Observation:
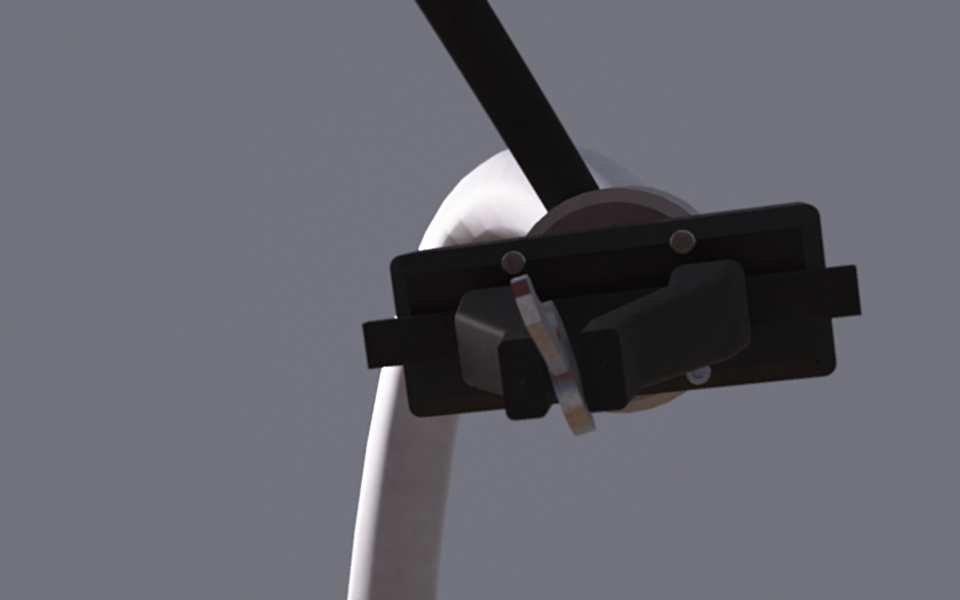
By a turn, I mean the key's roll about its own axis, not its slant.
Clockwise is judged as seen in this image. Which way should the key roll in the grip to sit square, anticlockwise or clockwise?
Clockwise
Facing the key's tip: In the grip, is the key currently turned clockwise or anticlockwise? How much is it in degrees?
12° anticlockwise
